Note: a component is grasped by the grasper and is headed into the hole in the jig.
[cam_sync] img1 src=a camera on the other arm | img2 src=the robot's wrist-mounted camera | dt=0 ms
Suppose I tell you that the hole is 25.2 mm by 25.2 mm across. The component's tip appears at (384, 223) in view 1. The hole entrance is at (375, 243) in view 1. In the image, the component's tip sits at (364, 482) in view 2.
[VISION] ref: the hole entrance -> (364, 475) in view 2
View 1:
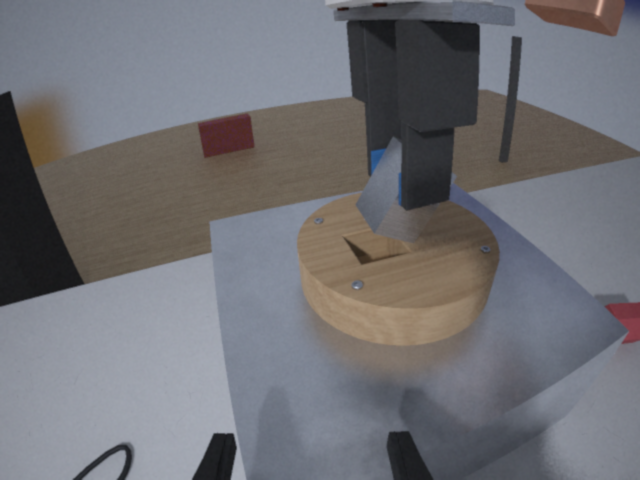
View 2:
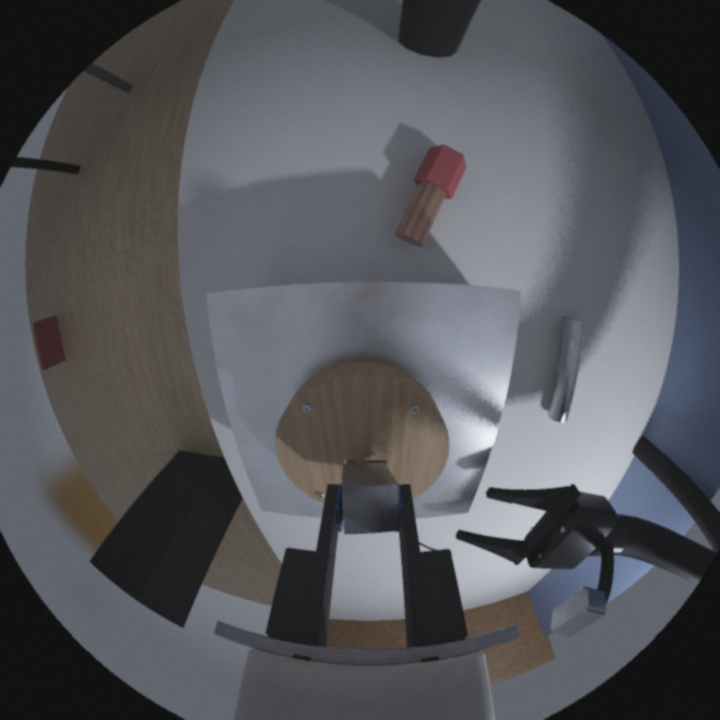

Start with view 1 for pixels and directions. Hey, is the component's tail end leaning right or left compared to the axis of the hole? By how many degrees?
Right, 27°
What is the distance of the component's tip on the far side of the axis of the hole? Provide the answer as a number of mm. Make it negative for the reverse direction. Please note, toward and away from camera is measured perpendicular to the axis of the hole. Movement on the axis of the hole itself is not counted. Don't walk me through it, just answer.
1.8
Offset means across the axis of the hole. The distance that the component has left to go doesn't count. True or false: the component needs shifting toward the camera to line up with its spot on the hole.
True
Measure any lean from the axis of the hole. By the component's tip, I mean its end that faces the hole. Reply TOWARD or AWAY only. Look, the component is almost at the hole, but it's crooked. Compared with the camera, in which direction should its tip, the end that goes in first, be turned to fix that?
AWAY
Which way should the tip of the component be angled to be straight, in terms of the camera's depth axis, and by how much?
Away from the camera, 7°
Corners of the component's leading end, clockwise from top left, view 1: (355, 204), (392, 215), (413, 243), (374, 233)
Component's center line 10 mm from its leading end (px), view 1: (394, 207)
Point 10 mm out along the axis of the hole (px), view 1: (376, 226)
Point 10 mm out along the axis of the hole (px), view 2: (364, 487)
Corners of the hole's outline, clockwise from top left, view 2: (343, 460), (386, 460), (384, 488), (345, 488)
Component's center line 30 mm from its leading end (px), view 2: (369, 503)
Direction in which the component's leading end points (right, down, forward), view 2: [-0.07, 0.16, 0.99]
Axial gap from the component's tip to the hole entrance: 10.3 mm
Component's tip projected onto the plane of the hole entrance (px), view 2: (364, 470)
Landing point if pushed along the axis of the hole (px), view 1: (383, 241)
